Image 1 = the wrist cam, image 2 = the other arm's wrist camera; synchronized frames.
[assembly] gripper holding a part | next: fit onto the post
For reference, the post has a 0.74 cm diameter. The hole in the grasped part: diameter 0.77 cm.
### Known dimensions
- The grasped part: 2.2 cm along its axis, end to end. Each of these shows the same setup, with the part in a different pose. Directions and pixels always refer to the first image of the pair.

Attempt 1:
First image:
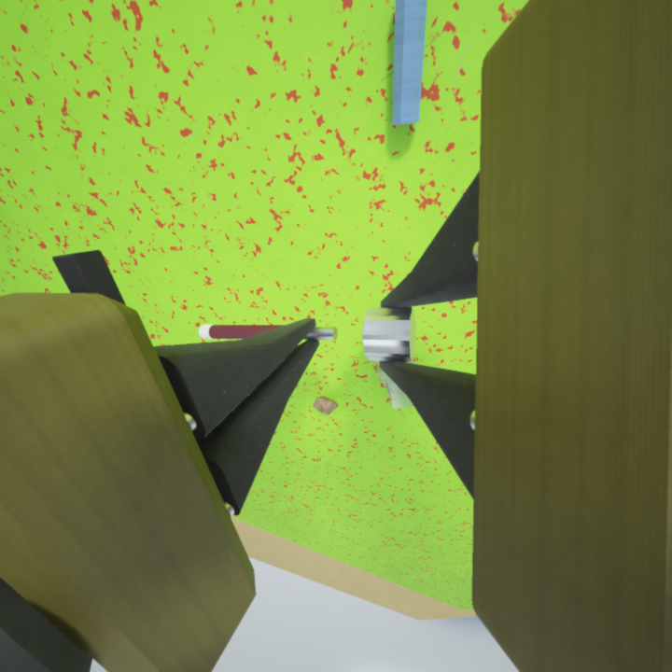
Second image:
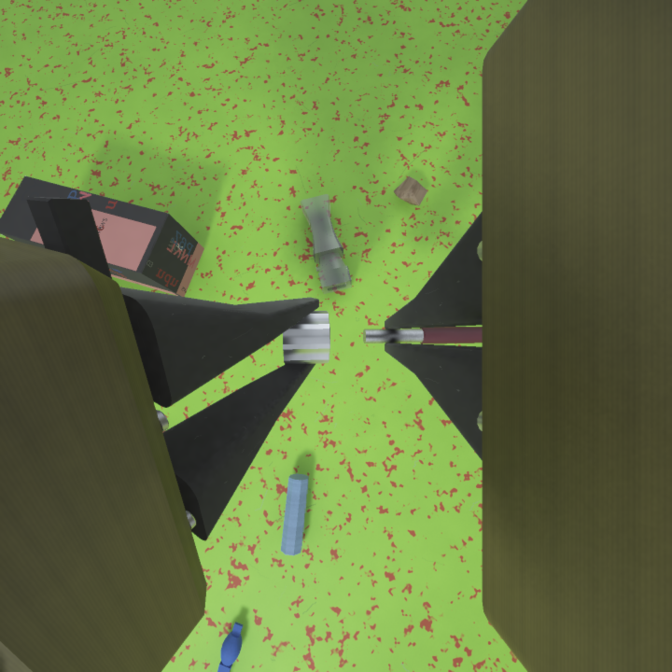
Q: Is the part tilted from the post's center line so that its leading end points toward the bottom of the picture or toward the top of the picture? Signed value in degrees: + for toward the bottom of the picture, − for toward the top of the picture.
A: 0

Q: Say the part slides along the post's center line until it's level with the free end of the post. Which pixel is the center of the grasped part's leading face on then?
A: [335, 333]

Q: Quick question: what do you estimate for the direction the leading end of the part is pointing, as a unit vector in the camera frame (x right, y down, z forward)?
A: [-0.93, -0.02, 0.37]

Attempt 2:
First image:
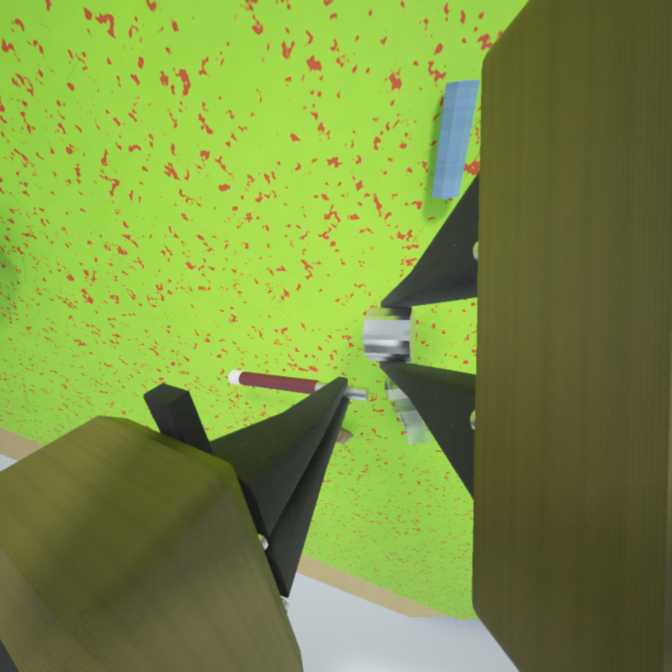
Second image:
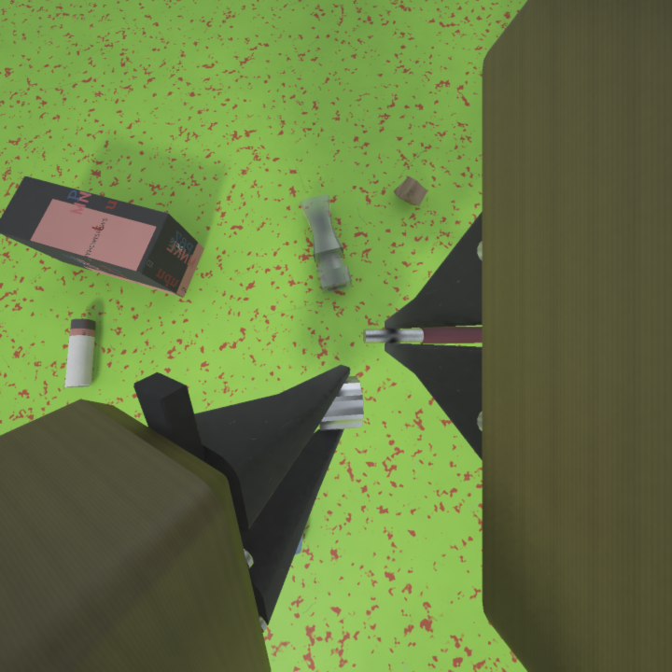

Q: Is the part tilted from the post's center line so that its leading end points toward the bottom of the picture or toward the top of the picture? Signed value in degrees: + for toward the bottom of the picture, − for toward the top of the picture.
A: 2

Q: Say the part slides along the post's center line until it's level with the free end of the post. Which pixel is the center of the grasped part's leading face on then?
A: [365, 333]

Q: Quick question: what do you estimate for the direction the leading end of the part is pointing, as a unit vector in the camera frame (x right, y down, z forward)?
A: [-0.93, -0.02, 0.37]
